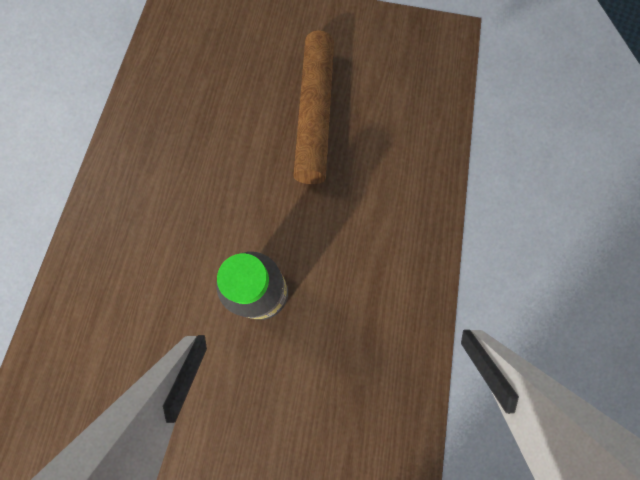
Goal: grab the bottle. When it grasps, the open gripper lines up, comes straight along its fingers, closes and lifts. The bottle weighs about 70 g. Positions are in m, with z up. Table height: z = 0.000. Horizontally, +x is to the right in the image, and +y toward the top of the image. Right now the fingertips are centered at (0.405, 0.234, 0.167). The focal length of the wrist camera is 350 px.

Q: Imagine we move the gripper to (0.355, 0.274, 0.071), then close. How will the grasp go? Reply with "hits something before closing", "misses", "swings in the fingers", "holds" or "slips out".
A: holds
